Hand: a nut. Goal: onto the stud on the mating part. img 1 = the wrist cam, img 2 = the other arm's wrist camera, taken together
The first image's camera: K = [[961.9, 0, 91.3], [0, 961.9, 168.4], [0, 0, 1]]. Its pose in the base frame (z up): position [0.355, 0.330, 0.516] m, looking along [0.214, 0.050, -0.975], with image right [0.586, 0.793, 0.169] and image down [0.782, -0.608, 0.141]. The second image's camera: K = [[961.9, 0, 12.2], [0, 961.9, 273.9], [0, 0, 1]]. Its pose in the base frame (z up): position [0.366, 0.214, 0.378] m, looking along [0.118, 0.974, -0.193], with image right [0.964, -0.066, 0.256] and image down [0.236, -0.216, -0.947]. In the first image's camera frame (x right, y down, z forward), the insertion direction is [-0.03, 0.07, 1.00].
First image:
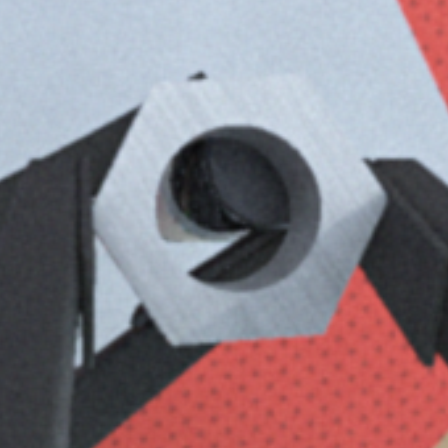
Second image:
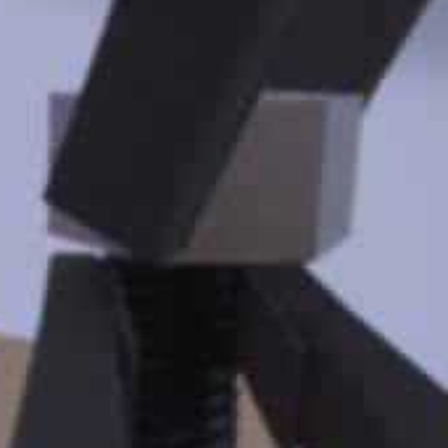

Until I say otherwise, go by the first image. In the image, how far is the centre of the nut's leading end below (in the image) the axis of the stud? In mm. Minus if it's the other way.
8.4
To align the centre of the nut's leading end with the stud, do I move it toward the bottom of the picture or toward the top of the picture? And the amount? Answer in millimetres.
8.4 mm up
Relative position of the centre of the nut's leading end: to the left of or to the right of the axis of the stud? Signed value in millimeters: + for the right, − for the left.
-9.8
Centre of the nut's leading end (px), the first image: (217, 209)
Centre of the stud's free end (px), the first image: (274, 160)
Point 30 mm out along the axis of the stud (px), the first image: (321, 143)
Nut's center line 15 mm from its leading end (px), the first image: (232, 208)
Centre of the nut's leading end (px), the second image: (198, 236)
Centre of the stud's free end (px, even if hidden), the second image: (174, 226)
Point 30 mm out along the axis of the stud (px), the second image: (180, 32)
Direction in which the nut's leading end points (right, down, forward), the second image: [-0.01, 0.98, 0.21]
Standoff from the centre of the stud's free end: 0.5 mm
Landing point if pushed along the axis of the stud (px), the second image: (198, 239)
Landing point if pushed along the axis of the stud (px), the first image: (217, 210)
